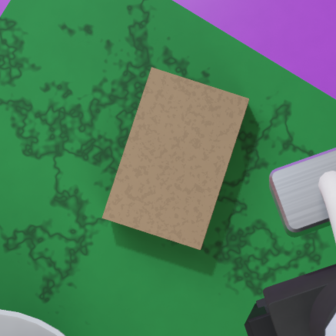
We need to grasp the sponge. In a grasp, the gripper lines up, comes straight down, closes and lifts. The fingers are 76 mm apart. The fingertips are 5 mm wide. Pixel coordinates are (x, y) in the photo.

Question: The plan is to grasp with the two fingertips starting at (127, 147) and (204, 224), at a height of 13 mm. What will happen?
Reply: A finger hits the sponge on the way in.
